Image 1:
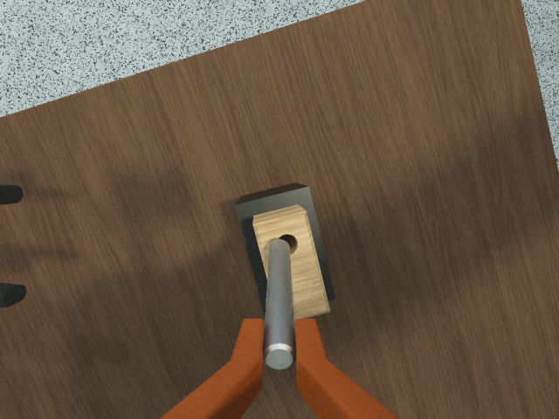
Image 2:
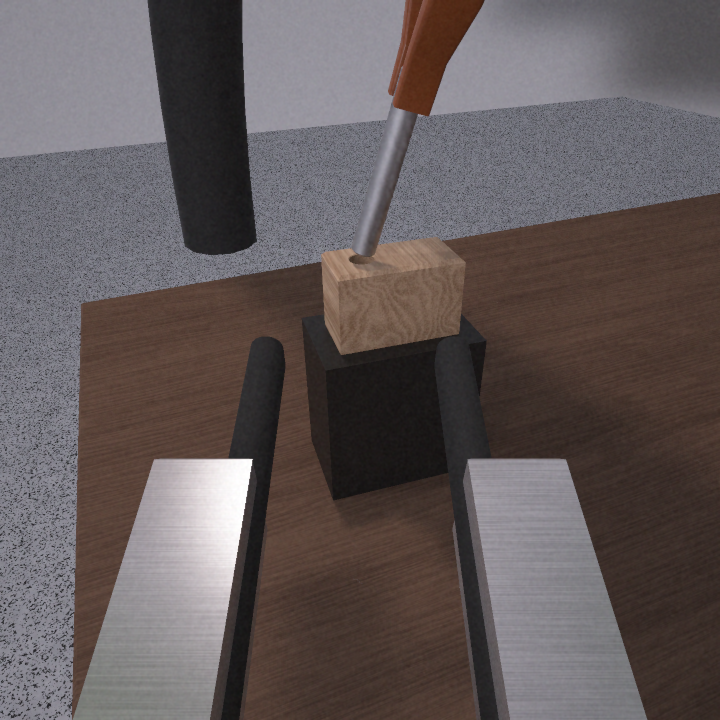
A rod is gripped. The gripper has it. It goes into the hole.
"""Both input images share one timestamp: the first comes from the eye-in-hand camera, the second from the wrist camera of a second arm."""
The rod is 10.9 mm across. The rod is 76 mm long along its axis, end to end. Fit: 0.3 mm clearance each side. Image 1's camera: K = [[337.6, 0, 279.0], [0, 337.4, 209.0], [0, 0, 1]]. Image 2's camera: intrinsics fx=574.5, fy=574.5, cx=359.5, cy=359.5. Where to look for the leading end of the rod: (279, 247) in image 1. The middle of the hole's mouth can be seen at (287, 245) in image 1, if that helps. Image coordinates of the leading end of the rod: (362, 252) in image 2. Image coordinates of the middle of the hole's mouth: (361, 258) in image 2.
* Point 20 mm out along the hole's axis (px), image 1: (290, 253)
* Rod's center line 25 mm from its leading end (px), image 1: (279, 273)
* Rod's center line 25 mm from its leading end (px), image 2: (378, 199)
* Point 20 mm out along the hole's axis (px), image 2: (361, 216)
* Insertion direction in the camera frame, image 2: [0.01, 0.83, 0.56]
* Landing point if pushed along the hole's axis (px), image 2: (362, 262)
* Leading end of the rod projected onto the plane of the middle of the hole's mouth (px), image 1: (278, 245)
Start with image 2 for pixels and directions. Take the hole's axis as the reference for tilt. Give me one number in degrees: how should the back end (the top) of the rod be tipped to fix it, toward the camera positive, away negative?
-3.0°
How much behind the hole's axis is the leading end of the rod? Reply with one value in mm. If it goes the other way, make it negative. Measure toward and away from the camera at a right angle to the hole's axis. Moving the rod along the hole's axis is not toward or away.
-4
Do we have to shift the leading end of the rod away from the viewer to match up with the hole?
Yes
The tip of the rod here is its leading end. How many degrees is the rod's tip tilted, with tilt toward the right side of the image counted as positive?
-15.7°
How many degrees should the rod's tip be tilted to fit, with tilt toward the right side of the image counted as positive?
15.7°
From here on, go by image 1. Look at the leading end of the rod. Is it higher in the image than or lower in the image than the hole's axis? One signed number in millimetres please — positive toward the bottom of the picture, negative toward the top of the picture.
0
